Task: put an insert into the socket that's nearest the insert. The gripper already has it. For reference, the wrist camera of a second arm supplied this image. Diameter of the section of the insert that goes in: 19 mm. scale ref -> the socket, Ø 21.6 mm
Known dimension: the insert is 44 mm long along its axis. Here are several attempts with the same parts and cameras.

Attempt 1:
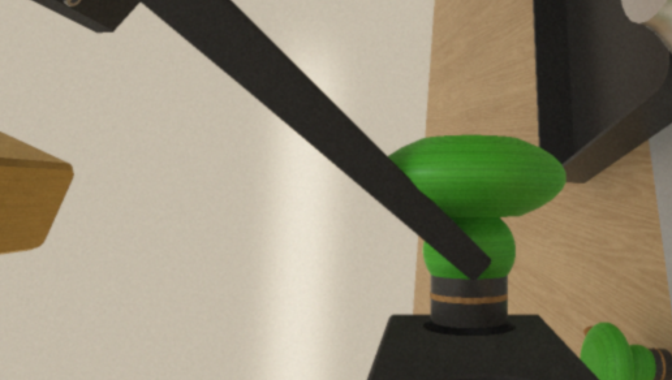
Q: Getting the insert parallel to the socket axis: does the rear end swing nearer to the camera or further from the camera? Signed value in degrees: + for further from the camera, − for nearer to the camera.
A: 0.1
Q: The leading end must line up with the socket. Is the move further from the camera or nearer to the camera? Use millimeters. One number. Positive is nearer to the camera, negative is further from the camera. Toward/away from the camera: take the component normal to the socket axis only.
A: 0
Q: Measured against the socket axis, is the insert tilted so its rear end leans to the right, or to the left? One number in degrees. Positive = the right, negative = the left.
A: 0.2
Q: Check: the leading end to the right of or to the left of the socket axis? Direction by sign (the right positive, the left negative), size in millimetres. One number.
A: 0
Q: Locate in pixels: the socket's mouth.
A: (469, 325)
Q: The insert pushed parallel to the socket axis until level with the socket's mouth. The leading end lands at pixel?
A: (468, 325)

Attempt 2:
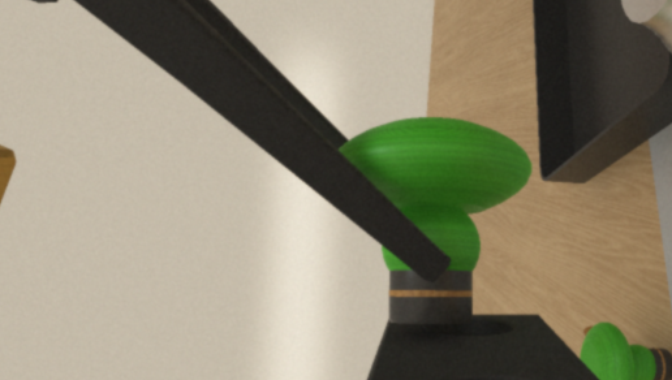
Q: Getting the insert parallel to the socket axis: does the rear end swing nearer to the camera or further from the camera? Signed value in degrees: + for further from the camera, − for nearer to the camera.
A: -8.5
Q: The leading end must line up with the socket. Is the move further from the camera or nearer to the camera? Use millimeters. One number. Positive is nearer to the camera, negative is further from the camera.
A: -12
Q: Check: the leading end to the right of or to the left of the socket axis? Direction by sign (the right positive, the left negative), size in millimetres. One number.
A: -9
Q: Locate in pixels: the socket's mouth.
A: (469, 325)
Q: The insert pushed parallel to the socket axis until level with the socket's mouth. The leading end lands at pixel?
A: (430, 336)

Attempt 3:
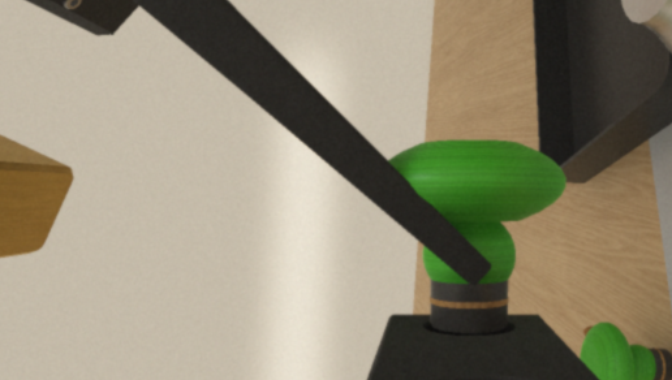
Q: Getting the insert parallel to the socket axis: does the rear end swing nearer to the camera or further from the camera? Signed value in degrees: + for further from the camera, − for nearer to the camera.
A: 0.0
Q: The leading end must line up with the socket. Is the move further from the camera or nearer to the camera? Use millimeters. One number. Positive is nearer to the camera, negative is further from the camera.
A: 0
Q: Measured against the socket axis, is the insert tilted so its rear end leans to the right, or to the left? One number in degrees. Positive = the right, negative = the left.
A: 0.0
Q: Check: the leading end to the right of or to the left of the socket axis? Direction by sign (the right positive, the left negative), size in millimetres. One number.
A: 0
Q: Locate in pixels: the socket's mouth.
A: (469, 325)
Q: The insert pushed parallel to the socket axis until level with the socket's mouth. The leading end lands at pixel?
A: (469, 325)

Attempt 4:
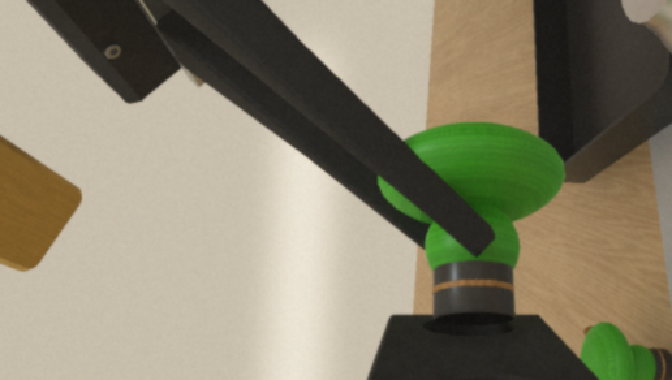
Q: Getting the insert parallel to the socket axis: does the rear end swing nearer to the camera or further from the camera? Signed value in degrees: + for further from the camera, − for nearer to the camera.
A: -20.7
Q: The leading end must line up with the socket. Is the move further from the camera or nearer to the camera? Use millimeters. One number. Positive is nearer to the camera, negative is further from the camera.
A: -9
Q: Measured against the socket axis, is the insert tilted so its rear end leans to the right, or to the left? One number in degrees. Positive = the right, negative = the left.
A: -1.5
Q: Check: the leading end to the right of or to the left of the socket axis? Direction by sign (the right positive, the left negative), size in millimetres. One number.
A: 1
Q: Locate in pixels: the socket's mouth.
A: (469, 325)
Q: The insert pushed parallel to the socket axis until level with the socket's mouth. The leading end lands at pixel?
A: (474, 333)

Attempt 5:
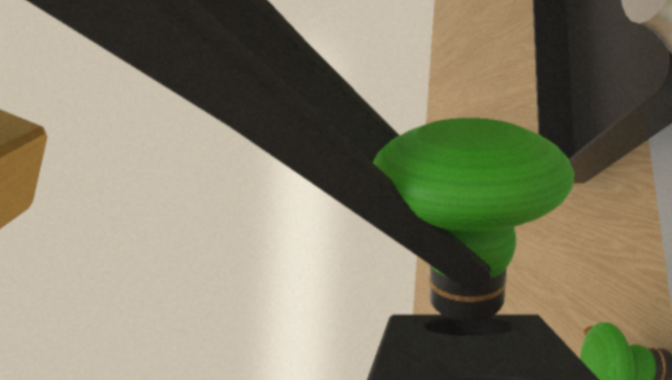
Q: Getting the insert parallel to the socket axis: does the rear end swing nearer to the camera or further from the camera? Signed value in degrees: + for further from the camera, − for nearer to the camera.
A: 23.1
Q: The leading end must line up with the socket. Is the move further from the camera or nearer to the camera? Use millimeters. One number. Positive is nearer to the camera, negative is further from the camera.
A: 5
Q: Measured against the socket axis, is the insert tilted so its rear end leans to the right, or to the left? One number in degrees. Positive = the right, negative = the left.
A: 1.7
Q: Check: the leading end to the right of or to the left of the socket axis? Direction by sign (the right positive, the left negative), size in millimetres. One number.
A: -1
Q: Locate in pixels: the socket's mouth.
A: (469, 325)
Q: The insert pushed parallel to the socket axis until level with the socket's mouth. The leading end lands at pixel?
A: (466, 321)

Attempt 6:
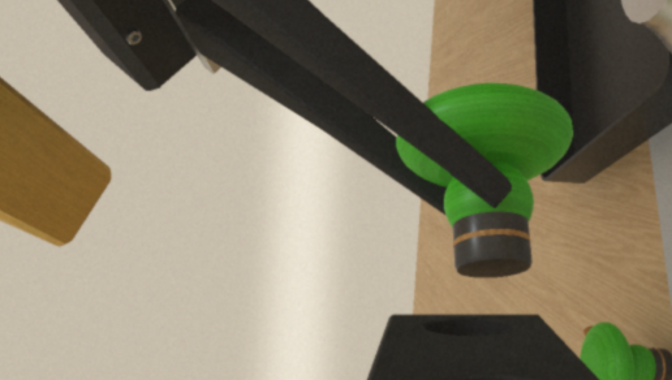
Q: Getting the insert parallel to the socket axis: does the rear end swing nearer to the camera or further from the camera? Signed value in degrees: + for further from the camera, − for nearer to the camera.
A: -21.1
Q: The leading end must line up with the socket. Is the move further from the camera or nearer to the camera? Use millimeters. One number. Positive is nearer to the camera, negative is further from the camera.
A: 1
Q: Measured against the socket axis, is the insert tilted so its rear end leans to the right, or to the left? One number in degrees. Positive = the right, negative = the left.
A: -4.0
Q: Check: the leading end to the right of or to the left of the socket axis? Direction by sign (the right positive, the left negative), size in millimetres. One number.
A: 6
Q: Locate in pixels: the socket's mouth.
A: (469, 325)
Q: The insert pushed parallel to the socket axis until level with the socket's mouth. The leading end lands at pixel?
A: (493, 325)

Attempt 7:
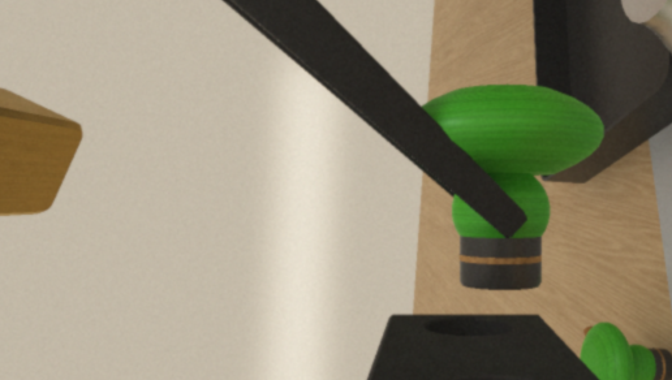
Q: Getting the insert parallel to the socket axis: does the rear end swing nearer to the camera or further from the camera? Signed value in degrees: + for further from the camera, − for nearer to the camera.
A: 0.0
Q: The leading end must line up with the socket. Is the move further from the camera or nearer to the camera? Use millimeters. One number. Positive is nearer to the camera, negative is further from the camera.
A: -7
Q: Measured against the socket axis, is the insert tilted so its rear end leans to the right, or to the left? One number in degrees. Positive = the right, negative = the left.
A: 0.0
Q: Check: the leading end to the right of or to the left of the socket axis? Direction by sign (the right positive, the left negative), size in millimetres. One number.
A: 7
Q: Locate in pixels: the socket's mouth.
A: (469, 325)
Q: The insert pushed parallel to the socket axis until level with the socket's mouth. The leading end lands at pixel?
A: (500, 332)

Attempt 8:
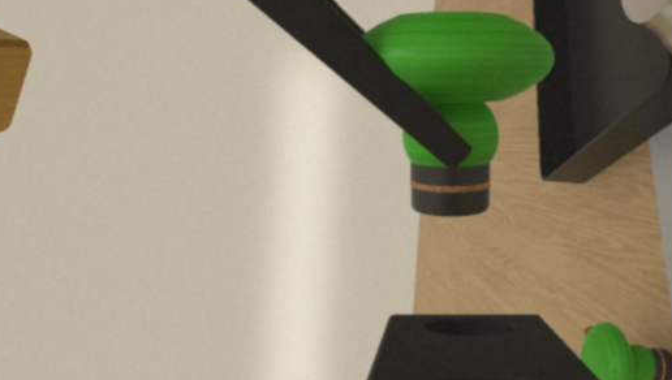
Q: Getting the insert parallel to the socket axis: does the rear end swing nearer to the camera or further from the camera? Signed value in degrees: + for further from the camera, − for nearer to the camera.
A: 12.1
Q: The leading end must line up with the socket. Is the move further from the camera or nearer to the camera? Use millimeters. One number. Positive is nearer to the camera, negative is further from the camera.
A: -2
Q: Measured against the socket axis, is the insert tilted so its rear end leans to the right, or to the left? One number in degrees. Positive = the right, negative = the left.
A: 0.5
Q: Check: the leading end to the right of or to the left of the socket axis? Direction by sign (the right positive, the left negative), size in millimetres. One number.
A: -5
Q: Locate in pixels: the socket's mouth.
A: (469, 325)
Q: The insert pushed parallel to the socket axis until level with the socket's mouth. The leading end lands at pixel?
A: (450, 327)
